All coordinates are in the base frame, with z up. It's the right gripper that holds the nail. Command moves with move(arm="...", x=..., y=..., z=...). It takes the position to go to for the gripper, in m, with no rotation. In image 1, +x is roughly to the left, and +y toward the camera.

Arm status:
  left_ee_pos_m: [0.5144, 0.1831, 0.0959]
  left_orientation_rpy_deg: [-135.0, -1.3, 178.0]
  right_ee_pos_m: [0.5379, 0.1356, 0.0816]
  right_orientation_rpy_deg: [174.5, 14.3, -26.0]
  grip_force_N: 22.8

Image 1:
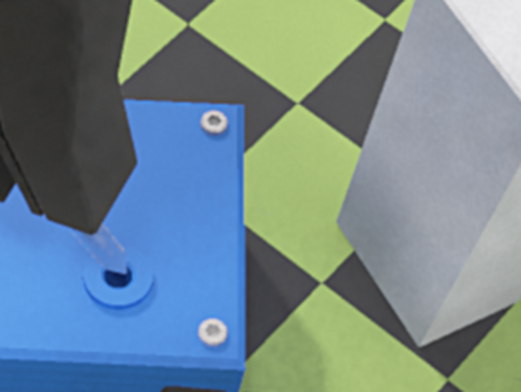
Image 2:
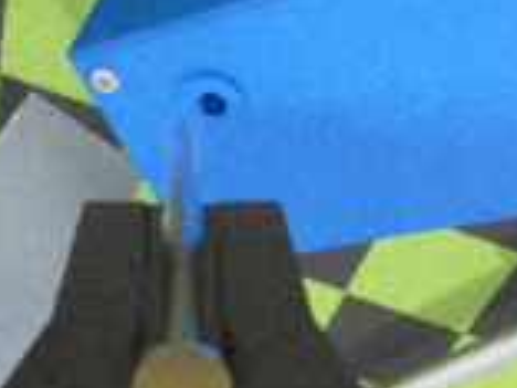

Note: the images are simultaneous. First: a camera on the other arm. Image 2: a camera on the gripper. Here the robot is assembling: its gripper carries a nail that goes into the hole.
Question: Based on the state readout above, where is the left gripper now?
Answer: [0.5144, 0.1831, 0.0959]
